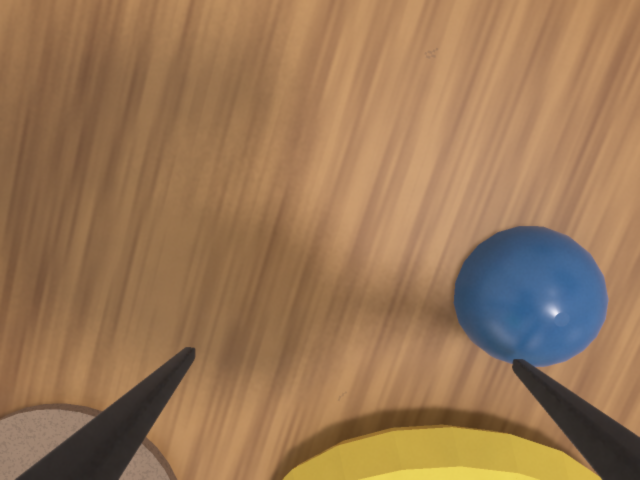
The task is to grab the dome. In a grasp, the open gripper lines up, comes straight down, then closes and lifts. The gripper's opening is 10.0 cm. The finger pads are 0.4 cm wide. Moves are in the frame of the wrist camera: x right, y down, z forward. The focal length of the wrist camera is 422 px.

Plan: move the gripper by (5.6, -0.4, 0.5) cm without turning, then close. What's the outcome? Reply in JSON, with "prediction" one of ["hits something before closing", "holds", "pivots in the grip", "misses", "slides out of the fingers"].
{"prediction": "slides out of the fingers"}

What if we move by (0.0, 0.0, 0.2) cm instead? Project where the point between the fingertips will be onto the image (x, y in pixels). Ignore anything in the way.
(352, 356)

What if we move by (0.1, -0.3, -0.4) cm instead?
(356, 353)

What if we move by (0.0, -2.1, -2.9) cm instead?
(362, 307)

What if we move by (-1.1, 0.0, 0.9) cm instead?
(318, 350)
